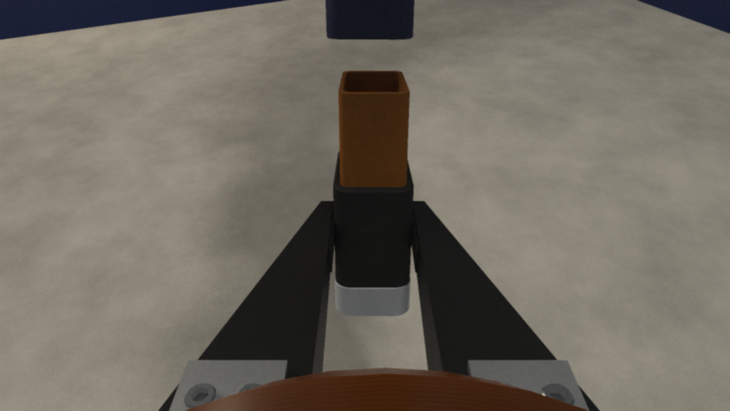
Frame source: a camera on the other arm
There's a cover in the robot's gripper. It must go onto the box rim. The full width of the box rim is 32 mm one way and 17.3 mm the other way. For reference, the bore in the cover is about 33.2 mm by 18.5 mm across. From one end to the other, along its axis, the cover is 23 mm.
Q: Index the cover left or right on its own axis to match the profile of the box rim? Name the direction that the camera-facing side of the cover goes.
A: Right

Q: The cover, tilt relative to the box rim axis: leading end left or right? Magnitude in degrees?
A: 0°

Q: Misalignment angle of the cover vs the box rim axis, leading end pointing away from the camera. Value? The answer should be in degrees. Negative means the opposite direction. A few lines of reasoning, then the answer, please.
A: If it were straight, the cover would be seen about 85° from end-on
It's seen about 85° from end-on
Its tail end leans 85 - 85 = 0°
Answer: 0

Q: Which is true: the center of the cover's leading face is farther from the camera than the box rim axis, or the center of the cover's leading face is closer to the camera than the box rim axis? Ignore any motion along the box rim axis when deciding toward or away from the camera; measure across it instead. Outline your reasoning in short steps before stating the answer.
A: Leading end at [371, 32], box rim at [373, 81]
Gap along the axis ≈ 11.5 mm
Pushed straight on, it lands at [371, 75]
Its miss has a component of 5.4 px farther from the camera
Scale that way ≈ 0.67 px/mm
Offset = 5.4 / 0.67 = 8.1 mm
Answer: Farther

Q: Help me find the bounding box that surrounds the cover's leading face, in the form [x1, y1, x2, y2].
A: [324, 26, 413, 40]

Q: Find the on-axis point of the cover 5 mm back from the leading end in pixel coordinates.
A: [371, 12]

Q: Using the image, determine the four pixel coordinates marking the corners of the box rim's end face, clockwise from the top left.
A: [343, 70], [401, 70], [410, 93], [337, 93]

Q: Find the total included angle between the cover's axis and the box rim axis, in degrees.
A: 0
